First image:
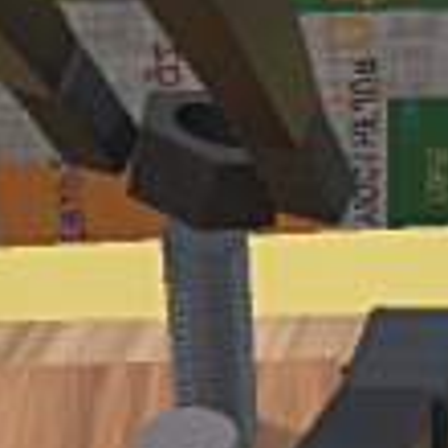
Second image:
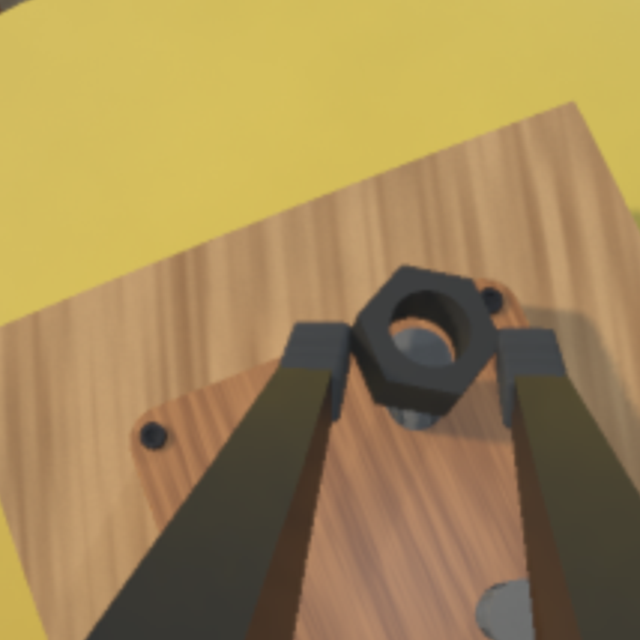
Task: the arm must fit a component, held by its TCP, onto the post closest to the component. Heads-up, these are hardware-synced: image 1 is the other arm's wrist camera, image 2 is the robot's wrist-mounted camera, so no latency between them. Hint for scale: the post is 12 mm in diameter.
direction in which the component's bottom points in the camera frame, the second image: [-0.21, 0.42, 0.88]
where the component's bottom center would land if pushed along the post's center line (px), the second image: (416, 361)
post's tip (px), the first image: (204, 227)
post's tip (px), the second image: (416, 361)
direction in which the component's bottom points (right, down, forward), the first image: [-0.31, 0.84, 0.43]
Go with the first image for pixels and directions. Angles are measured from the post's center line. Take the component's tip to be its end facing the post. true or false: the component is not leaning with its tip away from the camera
true
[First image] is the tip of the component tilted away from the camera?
no
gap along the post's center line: 5.3 mm
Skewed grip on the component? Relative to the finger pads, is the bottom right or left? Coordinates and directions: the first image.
left
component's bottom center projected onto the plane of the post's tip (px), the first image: (204, 227)
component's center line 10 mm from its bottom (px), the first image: (219, 126)
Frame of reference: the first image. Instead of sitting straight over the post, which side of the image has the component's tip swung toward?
Left
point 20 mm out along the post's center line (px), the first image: (195, 94)
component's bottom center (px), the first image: (201, 193)
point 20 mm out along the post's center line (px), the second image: (416, 332)
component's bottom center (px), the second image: (416, 354)
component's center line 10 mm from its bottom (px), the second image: (430, 328)
